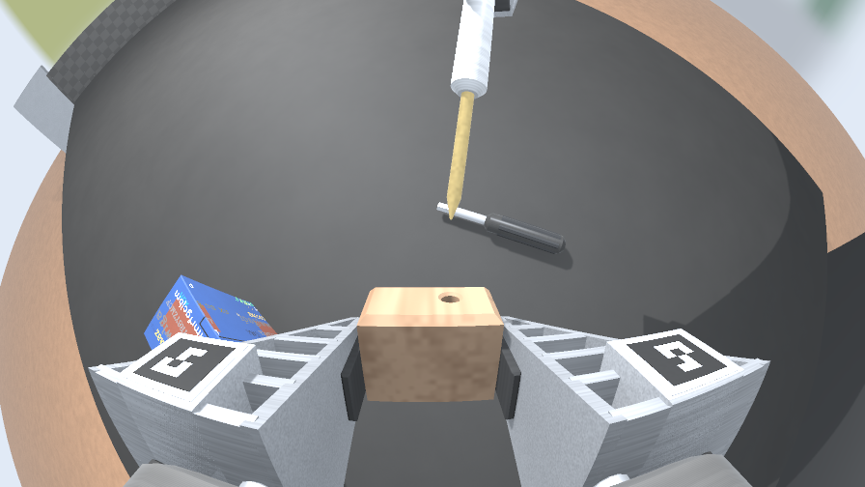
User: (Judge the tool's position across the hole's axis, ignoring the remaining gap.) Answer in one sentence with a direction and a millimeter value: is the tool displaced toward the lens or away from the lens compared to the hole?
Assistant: It is displaced 1 mm away from the lens.
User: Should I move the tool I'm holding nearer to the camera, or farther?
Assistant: I should move it nearer.
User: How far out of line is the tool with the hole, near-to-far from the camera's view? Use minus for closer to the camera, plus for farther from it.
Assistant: +1 mm
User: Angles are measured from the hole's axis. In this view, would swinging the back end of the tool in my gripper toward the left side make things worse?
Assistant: No
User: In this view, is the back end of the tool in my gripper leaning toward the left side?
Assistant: No
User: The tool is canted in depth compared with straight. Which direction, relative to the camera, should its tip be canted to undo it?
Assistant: Away from the camera
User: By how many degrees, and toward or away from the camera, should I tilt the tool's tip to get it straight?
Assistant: 19 degrees, away from the camera.
